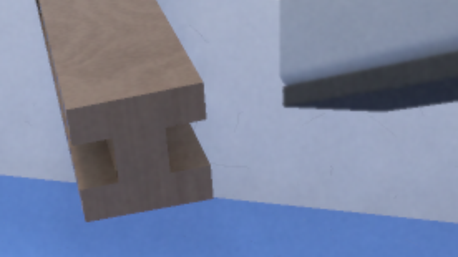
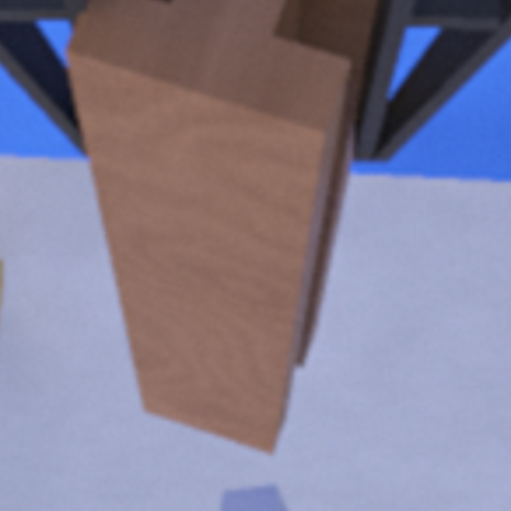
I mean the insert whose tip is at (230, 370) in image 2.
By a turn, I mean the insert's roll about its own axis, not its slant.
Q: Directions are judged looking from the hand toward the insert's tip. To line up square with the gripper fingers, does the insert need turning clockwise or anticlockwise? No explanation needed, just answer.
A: Anticlockwise
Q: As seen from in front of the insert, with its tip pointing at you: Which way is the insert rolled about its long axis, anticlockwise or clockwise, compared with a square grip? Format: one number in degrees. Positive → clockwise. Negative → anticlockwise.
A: -18
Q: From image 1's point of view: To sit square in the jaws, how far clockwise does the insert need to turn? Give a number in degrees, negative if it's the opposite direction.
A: 18
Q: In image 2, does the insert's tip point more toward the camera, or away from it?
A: Away
